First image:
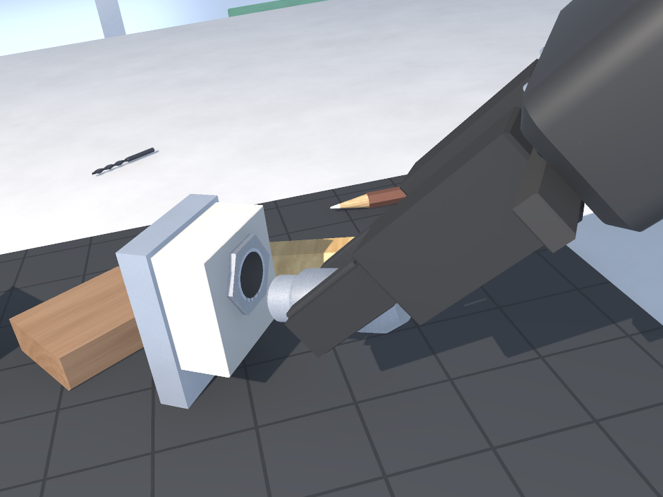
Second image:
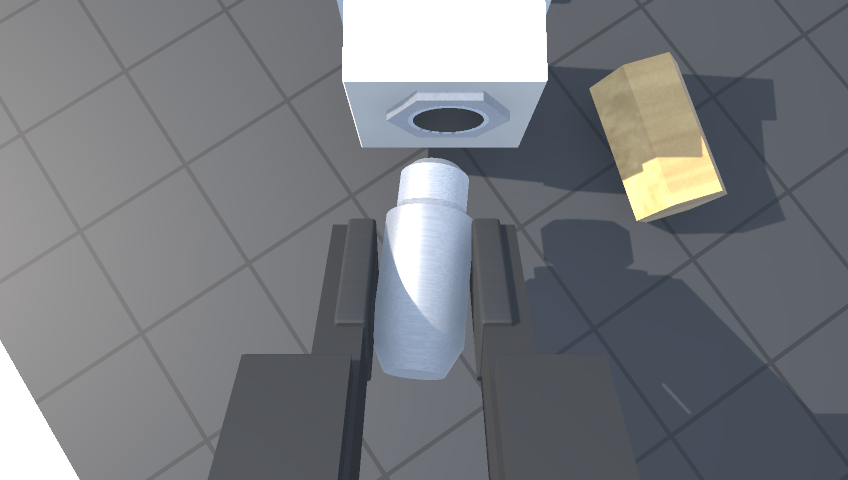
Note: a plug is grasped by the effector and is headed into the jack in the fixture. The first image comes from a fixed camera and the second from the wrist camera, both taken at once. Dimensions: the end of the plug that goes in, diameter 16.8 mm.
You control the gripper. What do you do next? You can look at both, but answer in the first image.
Swing the plug's rear end 5 deg down in the image and 10 deg away from the camera, pivoting on its tip. Move the plug 7.4 mm up in the image and 1.6 mm towards the camera. Then push it straight in.

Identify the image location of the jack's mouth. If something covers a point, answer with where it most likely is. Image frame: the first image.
(251, 274)

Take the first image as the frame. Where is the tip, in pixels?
(276, 298)

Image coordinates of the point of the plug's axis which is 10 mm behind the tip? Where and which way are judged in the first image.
(299, 298)

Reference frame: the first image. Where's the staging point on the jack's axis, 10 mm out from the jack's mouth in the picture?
(276, 277)

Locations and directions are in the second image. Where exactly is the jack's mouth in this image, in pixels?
(448, 120)

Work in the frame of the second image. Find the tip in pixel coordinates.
(435, 168)

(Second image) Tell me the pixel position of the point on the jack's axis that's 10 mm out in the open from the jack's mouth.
(448, 160)

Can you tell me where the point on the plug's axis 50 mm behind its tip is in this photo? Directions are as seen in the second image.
(414, 370)

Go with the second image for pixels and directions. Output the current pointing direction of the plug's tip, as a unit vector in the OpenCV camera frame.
[0.10, -0.94, 0.34]

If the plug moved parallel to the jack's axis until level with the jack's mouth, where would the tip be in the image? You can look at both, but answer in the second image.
(435, 130)

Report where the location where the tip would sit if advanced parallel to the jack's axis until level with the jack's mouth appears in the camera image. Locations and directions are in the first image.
(251, 295)

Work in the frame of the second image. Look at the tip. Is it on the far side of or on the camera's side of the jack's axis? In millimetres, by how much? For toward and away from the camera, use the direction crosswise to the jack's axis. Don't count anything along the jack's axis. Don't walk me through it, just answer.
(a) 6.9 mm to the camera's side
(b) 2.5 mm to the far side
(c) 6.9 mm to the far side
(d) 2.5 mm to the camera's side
c

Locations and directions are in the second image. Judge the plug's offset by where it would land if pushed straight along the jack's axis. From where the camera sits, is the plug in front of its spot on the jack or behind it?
behind

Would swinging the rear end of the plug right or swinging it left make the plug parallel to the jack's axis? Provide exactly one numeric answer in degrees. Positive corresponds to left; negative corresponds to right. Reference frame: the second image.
-6

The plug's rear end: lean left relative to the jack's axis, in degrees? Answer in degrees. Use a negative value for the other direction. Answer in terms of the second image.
6
